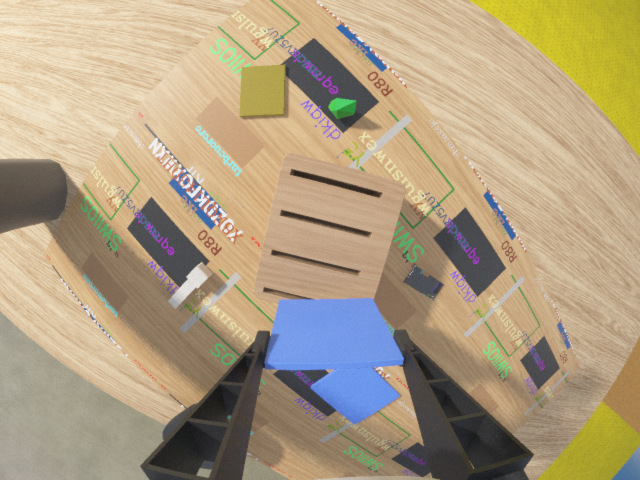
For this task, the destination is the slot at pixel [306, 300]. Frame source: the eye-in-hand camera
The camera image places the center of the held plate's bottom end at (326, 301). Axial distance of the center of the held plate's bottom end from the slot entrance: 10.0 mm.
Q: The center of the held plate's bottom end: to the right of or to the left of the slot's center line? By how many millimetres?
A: right, 12.9 mm
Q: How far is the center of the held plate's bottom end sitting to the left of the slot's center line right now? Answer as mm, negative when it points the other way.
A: -12.9
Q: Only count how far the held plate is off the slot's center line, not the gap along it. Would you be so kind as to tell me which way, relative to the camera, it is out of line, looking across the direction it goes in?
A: Toward the camera
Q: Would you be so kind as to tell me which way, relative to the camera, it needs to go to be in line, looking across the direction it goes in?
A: Away from the camera
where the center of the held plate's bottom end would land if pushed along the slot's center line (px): (325, 295)
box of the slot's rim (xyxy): [262, 287, 350, 312]
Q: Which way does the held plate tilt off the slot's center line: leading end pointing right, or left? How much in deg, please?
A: left, 1°
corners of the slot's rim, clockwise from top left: (263, 287), (350, 307), (348, 312), (262, 292)
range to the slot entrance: 21.0 cm
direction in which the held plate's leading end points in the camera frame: [-0.03, -0.19, 0.98]
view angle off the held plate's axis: 23°
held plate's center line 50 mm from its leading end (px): (331, 339)
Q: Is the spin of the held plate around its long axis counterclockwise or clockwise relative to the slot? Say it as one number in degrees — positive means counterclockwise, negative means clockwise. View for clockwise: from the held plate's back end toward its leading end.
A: 14
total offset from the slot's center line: 13.2 mm
